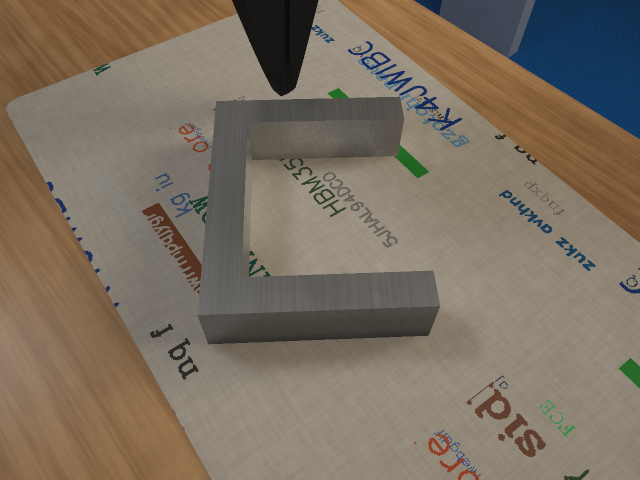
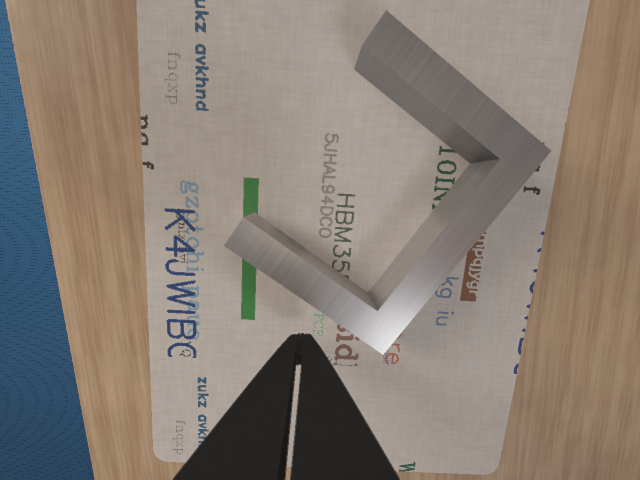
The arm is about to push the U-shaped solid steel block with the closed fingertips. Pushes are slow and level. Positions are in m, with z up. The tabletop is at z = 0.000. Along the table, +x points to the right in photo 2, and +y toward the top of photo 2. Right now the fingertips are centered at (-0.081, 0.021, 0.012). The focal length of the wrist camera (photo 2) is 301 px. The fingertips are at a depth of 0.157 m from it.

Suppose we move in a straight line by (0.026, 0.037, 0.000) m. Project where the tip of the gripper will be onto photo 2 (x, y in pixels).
(352, 270)

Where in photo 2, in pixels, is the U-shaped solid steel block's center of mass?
(397, 212)

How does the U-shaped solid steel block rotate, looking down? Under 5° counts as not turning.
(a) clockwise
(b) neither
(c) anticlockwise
b

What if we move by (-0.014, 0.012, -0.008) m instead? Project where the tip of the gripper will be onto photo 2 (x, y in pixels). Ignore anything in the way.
(276, 310)

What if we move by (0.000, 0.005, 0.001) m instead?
(300, 330)
